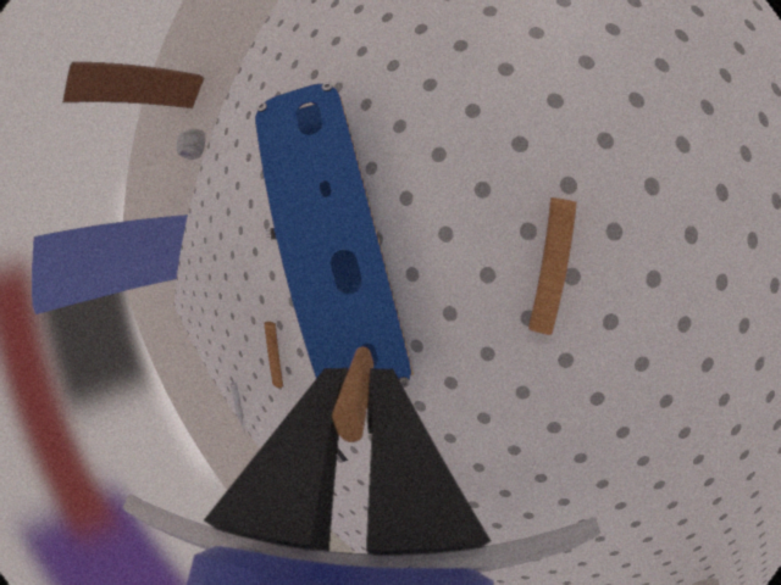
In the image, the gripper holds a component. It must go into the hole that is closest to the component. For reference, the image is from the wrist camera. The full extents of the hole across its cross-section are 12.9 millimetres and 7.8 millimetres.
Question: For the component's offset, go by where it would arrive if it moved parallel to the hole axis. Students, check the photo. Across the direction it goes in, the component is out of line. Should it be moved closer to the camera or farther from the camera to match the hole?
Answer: Farther
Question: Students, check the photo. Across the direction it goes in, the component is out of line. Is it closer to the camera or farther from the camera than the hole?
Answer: Closer
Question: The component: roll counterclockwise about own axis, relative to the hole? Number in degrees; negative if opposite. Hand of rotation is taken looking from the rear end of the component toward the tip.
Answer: 0
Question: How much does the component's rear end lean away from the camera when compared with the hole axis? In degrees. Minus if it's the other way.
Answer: +1
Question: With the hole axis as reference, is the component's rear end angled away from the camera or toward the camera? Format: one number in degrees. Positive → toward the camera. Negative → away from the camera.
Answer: -1
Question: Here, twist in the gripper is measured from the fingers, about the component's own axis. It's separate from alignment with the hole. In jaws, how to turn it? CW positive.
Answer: +15°
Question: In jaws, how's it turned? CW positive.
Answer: -15°
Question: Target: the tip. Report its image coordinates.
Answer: [364, 359]
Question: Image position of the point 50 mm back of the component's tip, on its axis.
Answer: [352, 408]
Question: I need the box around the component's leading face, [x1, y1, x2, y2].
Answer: [355, 347, 373, 371]
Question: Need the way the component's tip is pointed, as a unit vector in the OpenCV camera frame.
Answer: [0.00, -0.09, 1.00]
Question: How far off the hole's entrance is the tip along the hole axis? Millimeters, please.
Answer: 10.4 mm
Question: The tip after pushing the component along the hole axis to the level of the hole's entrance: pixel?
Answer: [365, 353]
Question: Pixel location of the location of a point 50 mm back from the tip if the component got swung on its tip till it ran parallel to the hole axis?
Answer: [358, 407]
